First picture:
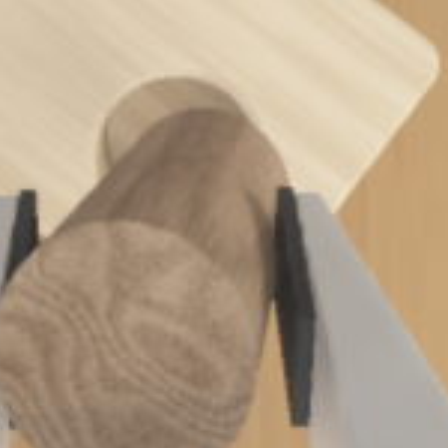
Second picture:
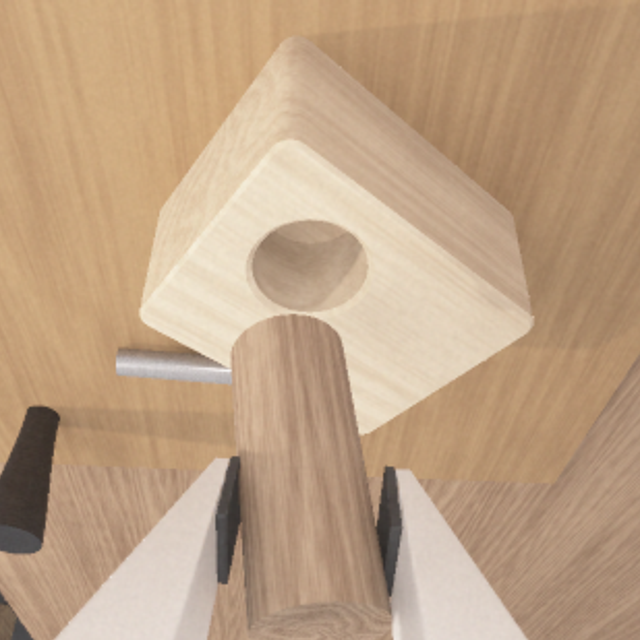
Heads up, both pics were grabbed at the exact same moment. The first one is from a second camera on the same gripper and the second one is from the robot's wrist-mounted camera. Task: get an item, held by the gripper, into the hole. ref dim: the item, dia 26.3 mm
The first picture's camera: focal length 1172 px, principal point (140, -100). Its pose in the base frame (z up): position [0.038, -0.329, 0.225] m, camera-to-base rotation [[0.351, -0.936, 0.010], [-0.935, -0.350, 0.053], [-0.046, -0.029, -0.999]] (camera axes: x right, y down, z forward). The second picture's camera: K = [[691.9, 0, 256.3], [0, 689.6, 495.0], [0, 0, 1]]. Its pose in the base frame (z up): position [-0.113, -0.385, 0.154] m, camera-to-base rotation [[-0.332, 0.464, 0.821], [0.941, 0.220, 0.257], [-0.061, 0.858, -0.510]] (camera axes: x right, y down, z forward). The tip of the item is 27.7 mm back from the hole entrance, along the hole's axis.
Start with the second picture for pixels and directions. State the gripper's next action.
Tilt the item's back end 7 degrees left, pivoting on its tip. Move the item 0.005 m right. Then guide it straight in.
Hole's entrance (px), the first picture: (177, 160)
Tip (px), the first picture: (205, 193)
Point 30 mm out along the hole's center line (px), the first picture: (174, 198)
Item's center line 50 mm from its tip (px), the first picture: (151, 299)
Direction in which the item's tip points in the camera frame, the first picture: [0.17, 0.01, 0.98]
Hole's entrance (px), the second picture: (309, 273)
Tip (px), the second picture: (286, 356)
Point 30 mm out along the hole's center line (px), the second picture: (306, 364)
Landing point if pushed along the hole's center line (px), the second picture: (291, 274)
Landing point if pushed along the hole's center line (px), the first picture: (203, 159)
